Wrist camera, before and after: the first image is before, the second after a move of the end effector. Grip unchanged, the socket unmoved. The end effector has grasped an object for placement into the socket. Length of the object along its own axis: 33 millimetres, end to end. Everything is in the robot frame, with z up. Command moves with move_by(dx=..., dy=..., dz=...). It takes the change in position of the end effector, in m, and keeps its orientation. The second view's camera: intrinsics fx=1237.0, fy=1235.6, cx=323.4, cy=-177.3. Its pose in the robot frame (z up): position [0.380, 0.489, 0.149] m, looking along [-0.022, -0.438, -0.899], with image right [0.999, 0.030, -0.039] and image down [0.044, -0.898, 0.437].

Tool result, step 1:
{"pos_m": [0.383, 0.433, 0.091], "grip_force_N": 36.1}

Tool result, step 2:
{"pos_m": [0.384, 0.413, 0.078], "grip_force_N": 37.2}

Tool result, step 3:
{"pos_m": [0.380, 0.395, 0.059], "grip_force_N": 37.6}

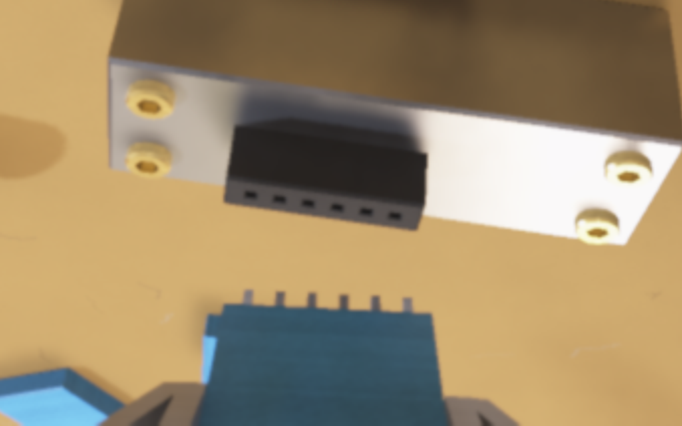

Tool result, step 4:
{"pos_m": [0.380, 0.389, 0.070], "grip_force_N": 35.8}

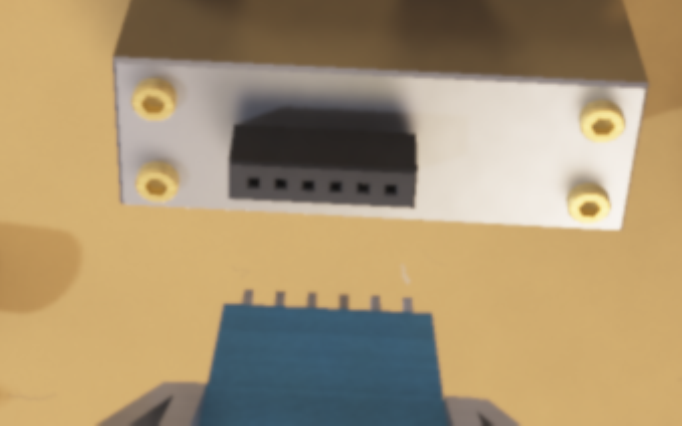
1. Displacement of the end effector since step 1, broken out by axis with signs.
[-0.003, -0.044, -0.021]
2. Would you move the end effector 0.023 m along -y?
move_by(dx=0.000, dy=-0.023, dz=0.000)
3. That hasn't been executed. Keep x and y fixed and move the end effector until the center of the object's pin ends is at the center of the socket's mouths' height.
move_by(dx=0.000, dy=0.000, dz=-0.021)
